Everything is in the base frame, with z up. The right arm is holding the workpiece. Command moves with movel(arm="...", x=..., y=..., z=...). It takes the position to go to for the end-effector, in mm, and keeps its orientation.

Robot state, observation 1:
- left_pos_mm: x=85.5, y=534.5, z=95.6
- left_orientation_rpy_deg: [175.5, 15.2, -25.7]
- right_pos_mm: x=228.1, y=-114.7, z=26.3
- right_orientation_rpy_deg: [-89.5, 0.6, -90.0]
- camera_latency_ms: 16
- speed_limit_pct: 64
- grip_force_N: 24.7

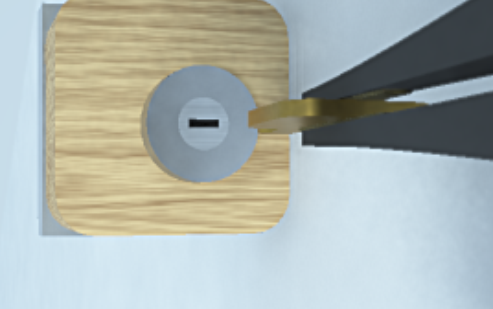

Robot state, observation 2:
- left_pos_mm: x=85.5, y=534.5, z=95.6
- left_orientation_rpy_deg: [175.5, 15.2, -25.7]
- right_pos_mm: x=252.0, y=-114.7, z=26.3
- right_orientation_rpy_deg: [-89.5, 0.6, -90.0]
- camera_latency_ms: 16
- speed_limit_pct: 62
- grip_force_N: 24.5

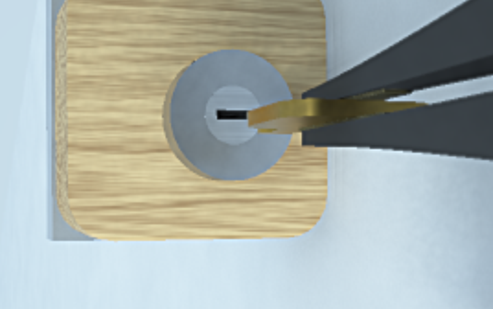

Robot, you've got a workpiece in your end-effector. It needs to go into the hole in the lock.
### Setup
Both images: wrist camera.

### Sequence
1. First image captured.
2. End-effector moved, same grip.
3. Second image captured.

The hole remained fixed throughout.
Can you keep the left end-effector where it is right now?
movel(arm="left", x=85.5, y=534.5, z=95.6)
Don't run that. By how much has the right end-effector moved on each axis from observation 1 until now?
x=23.9, y=0.0, z=0.0
